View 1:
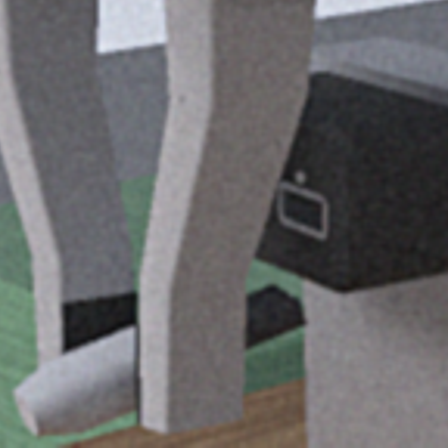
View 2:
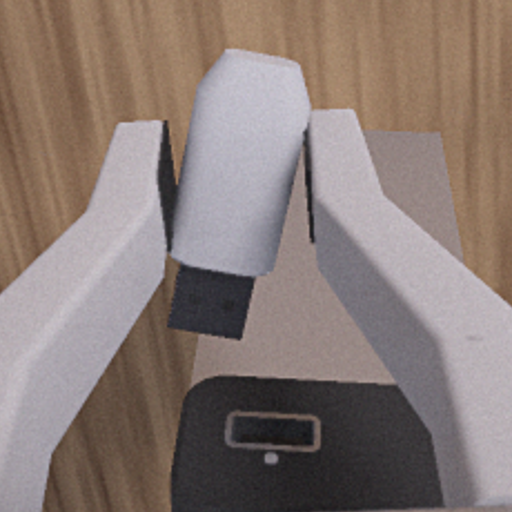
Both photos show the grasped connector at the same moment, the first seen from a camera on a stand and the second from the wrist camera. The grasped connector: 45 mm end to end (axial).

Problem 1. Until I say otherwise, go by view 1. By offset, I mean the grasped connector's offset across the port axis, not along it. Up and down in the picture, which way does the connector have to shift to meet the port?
Up
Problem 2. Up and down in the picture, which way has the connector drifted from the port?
Down
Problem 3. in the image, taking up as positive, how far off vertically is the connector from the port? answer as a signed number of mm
-14.1 mm
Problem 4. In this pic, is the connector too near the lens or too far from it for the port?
Too near
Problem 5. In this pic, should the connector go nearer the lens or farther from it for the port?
Farther
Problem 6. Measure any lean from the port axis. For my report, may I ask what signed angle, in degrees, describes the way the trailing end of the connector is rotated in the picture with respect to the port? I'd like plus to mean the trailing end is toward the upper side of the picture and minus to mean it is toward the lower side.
-10.8°
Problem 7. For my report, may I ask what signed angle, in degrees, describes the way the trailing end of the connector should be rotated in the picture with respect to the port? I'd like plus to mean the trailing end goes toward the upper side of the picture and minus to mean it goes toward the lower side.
+10.8°
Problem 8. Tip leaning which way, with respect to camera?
Toward the camera.
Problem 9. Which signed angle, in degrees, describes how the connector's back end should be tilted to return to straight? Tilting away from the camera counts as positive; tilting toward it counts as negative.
-14.9°
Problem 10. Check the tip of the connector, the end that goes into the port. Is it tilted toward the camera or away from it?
Toward the camera
